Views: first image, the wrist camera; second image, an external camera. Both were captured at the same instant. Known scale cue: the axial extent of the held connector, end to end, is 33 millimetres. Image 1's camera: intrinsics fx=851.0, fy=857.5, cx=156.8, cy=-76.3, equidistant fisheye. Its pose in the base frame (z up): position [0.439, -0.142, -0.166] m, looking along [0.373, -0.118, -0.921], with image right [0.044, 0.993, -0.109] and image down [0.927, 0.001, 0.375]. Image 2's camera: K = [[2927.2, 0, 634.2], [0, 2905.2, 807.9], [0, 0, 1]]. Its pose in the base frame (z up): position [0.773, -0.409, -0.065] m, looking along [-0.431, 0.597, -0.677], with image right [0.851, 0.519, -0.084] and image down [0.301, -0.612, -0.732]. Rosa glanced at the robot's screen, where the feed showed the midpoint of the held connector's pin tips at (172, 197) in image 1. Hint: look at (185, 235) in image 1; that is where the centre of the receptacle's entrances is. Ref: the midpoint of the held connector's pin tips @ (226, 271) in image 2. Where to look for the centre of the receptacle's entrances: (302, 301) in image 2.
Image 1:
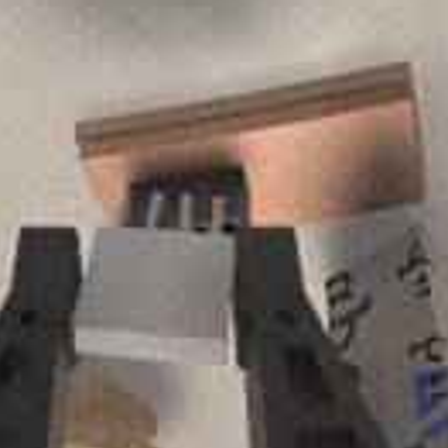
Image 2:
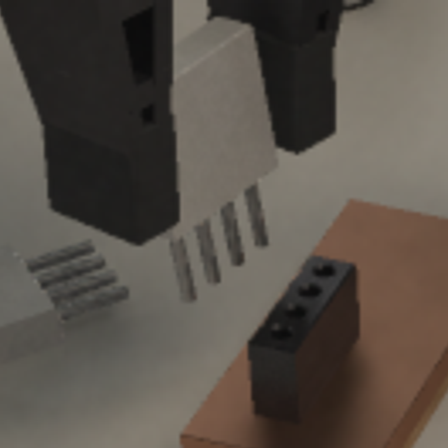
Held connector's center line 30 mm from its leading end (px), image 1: (151, 333)
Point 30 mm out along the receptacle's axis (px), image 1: (175, 379)
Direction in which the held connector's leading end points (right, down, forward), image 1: [0.11, -0.38, 0.92]
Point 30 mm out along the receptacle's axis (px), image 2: (289, 106)
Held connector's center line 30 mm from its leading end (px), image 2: (184, 73)
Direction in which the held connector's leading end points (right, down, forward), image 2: [0.08, 0.73, 0.68]
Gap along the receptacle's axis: 1.5 mm
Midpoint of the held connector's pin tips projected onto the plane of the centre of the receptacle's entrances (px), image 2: (226, 280)
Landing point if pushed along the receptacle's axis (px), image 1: (173, 191)
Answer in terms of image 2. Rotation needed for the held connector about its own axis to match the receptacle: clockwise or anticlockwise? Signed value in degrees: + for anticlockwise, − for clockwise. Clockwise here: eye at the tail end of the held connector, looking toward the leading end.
+16
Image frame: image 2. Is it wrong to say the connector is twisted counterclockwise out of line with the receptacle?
Yes
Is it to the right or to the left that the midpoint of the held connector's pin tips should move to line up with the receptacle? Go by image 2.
Right
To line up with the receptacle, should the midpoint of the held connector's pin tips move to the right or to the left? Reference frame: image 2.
Right
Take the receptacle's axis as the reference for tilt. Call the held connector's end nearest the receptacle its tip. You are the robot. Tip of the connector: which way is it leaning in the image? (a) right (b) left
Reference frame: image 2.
a
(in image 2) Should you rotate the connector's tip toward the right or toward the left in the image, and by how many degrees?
Toward the left, 6°
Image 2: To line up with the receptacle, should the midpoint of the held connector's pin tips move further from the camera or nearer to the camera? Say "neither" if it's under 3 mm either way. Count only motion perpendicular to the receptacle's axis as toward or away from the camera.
Nearer
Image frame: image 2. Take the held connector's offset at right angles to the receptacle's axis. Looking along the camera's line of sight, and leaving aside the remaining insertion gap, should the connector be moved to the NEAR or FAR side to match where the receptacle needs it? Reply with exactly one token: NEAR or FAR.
NEAR
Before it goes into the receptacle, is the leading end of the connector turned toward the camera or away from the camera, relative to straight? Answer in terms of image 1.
away
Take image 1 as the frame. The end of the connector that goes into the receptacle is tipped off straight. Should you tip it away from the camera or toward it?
toward
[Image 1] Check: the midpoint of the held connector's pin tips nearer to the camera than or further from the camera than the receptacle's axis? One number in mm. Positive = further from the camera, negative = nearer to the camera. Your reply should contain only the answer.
-11.2
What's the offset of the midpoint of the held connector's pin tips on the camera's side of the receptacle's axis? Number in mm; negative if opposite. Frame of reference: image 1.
+11.2
